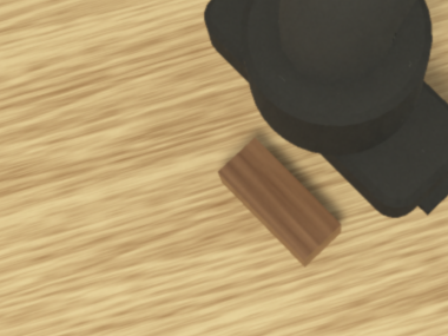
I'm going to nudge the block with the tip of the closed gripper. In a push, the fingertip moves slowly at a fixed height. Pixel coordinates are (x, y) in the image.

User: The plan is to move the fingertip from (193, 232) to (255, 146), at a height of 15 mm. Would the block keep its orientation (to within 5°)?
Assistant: No
